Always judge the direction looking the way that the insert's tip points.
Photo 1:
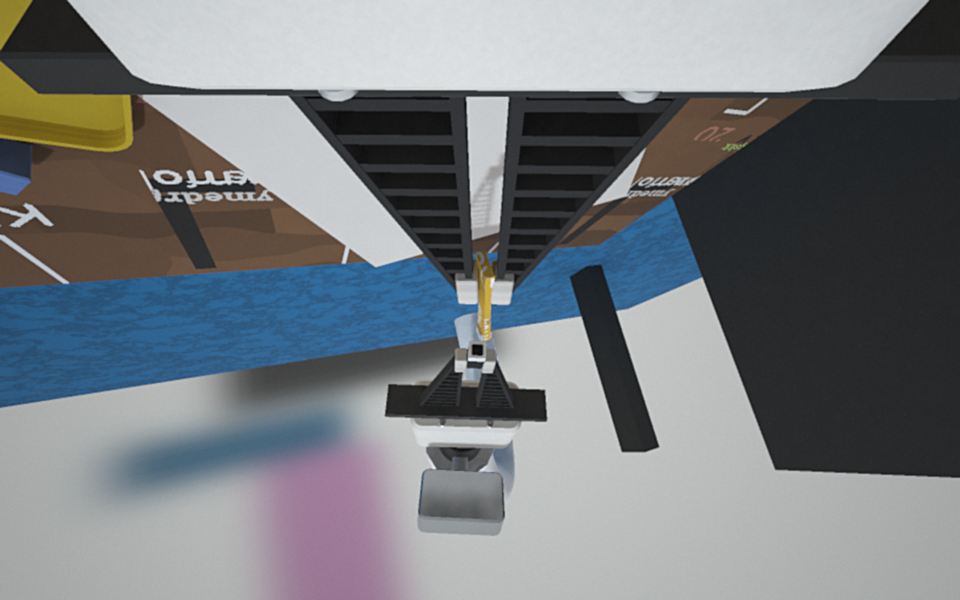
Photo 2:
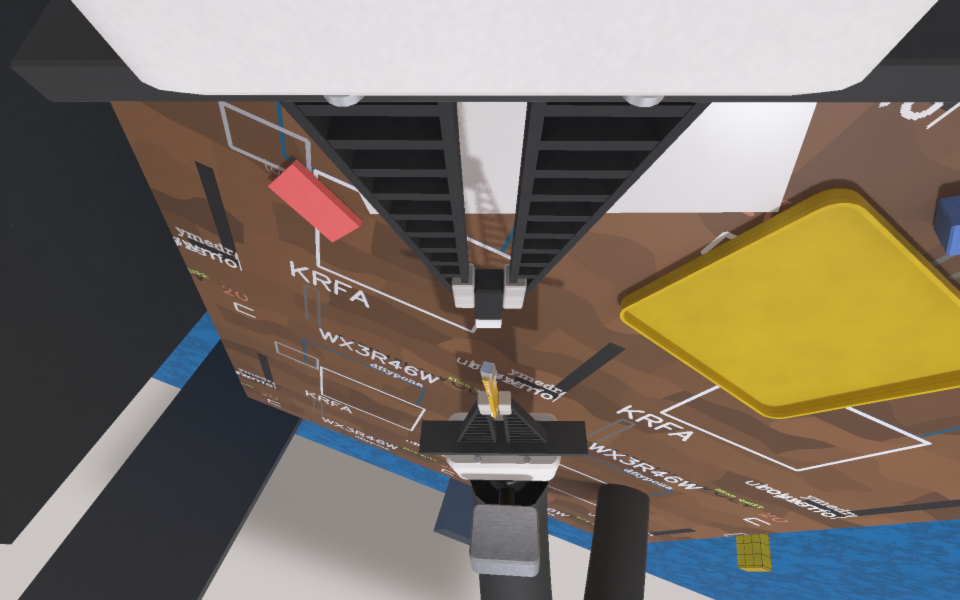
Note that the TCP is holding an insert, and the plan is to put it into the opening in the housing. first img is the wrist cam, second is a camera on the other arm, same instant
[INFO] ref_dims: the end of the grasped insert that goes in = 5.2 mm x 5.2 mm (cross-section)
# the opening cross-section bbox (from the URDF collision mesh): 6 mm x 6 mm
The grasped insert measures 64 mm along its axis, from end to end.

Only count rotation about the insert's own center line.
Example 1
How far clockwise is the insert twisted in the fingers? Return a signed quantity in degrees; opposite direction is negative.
-19

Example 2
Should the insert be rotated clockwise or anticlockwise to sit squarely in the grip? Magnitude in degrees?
clockwise, 19°
